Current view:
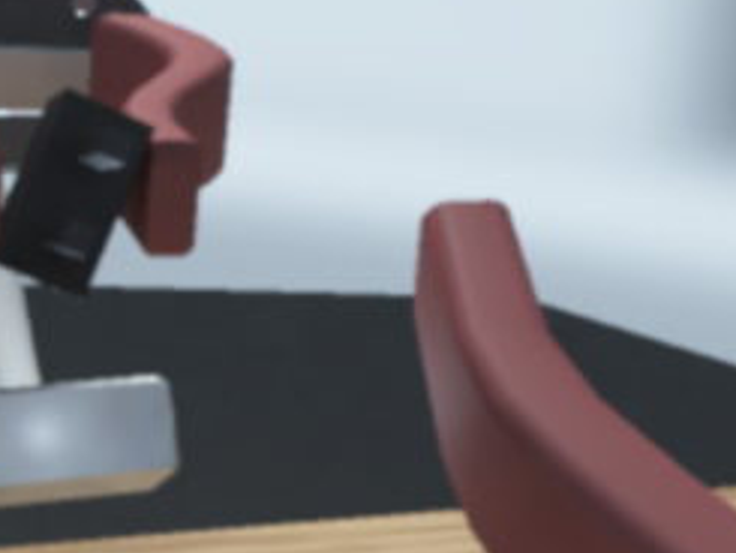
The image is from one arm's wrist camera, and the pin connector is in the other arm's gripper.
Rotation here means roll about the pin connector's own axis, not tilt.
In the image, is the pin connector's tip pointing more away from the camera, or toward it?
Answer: toward
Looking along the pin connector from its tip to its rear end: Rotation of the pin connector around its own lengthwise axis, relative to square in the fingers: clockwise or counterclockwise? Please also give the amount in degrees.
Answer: clockwise, 23°
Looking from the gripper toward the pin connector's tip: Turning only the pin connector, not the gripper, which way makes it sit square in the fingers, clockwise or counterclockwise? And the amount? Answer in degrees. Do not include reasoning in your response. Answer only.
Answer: clockwise, 23°
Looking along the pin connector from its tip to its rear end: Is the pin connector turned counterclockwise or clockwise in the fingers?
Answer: clockwise
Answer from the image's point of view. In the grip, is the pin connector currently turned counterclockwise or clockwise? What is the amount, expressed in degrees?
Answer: clockwise, 23°
